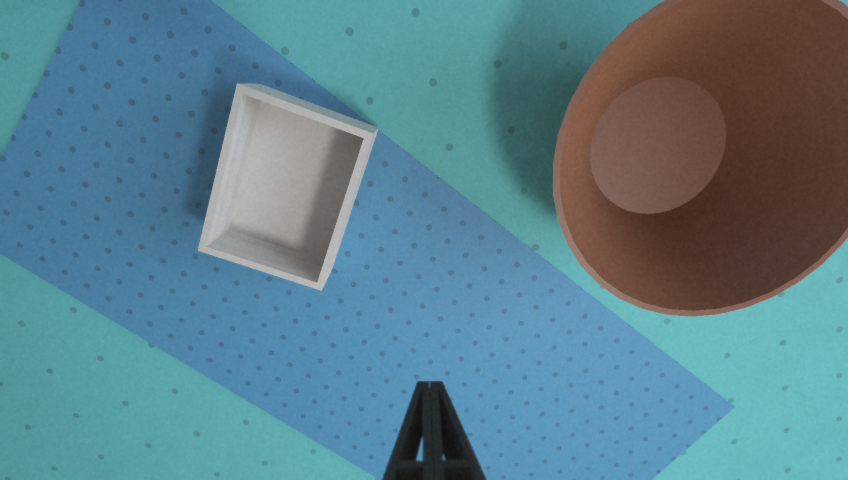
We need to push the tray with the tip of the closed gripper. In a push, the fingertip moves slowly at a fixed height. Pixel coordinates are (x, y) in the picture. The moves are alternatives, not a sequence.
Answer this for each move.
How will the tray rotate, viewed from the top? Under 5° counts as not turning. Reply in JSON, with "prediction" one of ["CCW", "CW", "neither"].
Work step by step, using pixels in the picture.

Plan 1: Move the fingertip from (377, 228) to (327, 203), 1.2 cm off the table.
Center of mass: (292, 185)
Looking along the push, its line passes 0.1 cm left of the center of mass.
That leaves almost no lever to turn it.
Answer: {"prediction": "neither"}

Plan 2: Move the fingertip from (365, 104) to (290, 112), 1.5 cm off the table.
Center of mass: (292, 185)
Looking along the push, its line passes 4.2 cm right of the center of mass.
Pushing on the right turns it counterclockwise.
Answer: {"prediction": "CCW"}

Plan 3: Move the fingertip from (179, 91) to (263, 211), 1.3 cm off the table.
Center of mass: (292, 185)
Looking along the push, its line passes 2.4 cm right of the center of mass.
Pushing on the right turns it counterclockwise.
Answer: {"prediction": "CCW"}

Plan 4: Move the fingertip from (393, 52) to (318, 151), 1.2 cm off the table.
Center of mass: (292, 185)
The line of the push goes through the center of mass.
That leaves almost no lever to turn it.
Answer: {"prediction": "neither"}

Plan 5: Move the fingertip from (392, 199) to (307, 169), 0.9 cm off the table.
Center of mass: (292, 185)
Looking along the push, its line passes 1.1 cm right of the center of mass.
Pushing on the right turns it counterclockwise.
Answer: {"prediction": "CCW"}
